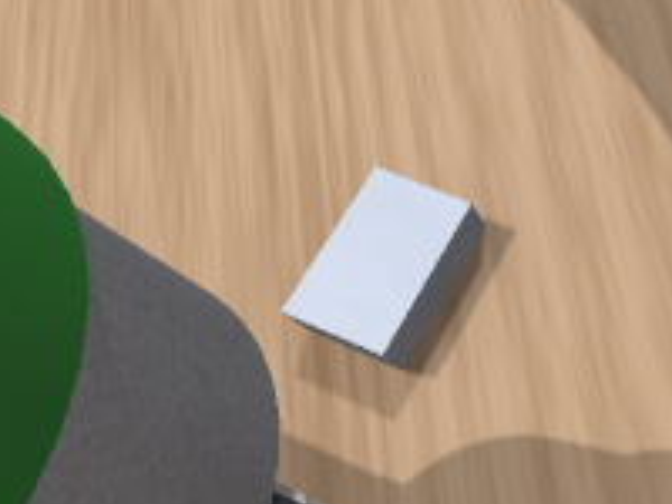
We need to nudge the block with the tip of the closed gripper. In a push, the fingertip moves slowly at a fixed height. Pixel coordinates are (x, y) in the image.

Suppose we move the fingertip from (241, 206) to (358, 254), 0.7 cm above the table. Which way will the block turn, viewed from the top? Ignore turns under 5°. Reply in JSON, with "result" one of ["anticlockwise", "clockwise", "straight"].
{"result": "straight"}
